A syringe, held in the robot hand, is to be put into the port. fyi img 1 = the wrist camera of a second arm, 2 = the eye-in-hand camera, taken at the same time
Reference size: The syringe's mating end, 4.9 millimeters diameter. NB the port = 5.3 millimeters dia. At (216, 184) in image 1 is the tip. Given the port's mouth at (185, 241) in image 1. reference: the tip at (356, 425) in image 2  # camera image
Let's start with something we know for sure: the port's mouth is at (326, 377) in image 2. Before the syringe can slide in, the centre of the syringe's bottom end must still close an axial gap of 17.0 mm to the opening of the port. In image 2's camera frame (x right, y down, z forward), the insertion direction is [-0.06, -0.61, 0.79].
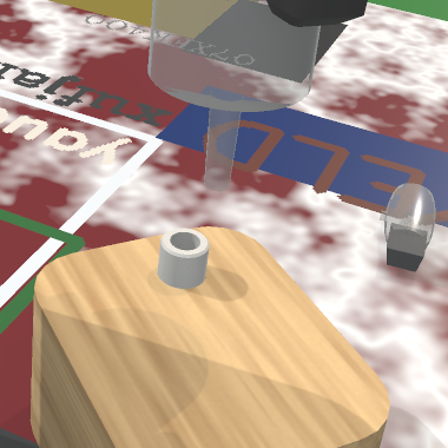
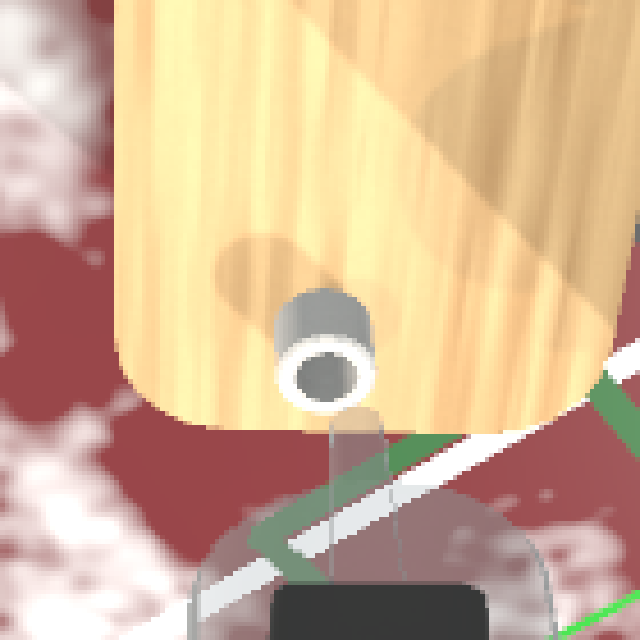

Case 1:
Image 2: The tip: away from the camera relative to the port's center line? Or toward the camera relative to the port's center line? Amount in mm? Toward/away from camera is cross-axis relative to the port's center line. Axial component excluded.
toward, 8.7 mm

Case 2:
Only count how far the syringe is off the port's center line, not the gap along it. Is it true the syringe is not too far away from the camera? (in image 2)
Yes

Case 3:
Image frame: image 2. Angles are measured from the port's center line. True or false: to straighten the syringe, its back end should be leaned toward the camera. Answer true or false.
true

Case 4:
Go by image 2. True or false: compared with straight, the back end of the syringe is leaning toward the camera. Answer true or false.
false

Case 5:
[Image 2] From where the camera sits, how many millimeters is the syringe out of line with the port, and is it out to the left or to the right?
2.0 mm, to the right

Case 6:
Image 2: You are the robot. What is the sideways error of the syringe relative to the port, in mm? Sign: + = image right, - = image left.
+2.0 mm

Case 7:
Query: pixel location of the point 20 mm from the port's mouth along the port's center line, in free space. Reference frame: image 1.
(197, 139)

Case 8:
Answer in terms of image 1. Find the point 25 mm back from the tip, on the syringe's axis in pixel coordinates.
(234, 34)

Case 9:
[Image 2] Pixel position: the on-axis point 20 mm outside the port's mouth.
(339, 542)

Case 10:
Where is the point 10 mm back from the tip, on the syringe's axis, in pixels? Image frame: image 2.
(363, 521)

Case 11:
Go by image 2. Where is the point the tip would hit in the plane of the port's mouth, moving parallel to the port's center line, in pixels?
(343, 291)

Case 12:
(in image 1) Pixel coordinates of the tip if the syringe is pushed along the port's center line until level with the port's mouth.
(205, 272)
